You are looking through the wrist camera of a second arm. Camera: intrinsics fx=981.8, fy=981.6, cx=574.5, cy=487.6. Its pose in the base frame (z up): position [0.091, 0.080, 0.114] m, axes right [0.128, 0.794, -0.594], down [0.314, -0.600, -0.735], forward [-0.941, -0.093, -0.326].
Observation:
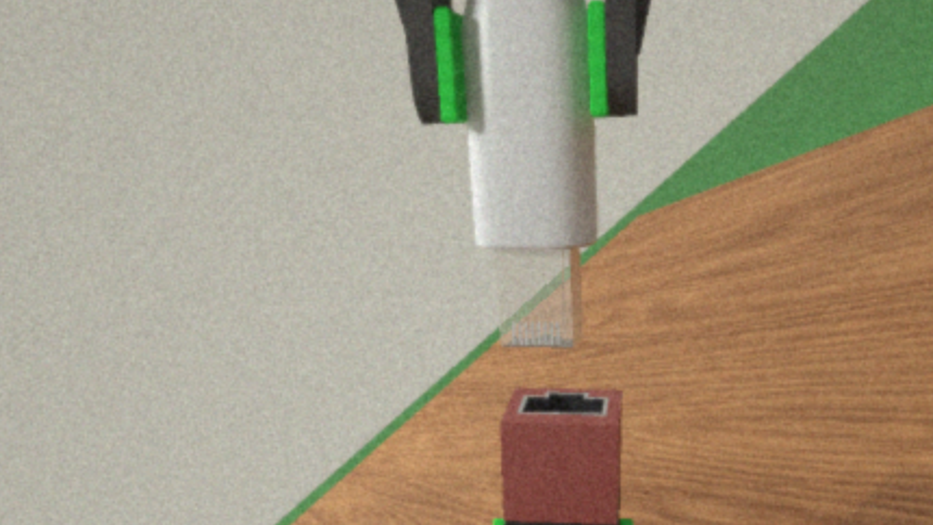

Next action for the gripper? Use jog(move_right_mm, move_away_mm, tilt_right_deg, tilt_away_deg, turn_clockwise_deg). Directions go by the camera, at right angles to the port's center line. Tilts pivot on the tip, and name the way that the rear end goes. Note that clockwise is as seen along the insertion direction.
jog(3.3, -6.2, 2, -3, -9)

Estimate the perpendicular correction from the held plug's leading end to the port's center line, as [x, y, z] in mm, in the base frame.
[6.5, 1.8, -2.0]

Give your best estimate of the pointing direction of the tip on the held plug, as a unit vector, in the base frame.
[-0.04, -0.56, -0.83]

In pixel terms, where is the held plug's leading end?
[542, 342]

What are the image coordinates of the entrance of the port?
[564, 405]

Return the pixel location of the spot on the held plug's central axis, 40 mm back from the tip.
[528, 64]

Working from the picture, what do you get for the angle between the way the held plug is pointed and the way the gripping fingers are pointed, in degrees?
0°

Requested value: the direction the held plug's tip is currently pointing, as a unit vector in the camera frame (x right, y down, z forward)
[0.04, 0.93, 0.36]

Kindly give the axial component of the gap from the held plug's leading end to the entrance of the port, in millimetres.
8.2 mm

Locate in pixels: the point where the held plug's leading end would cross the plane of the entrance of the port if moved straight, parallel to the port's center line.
[543, 393]
